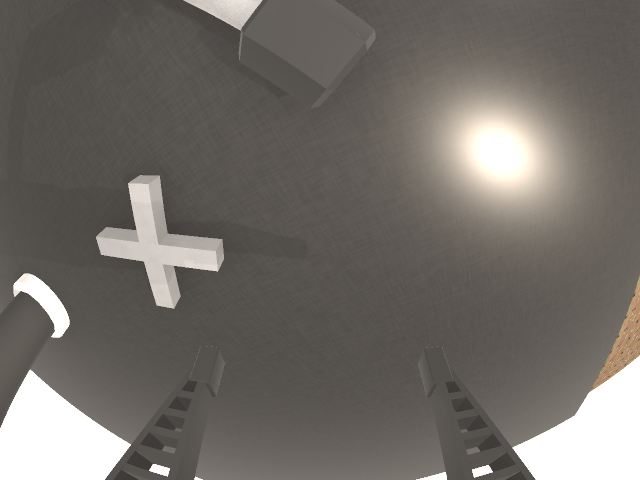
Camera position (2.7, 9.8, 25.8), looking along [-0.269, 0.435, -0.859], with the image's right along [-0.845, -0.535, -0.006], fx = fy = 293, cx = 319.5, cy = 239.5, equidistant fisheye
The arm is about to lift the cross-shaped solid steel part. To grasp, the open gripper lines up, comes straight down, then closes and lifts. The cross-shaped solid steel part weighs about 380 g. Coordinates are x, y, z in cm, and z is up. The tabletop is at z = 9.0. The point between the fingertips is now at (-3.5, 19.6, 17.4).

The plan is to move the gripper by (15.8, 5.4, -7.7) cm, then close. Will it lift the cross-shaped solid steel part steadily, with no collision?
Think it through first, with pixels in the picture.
Open fingertips: (66, 220) and (155, 216)
Their height above the table: 0.7 cm
Way in: a finger hits the cross-shaped solid steel part at (148, 213).
Answer: No.

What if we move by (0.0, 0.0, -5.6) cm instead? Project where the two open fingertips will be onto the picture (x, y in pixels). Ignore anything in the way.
(244, 285) and (399, 285)
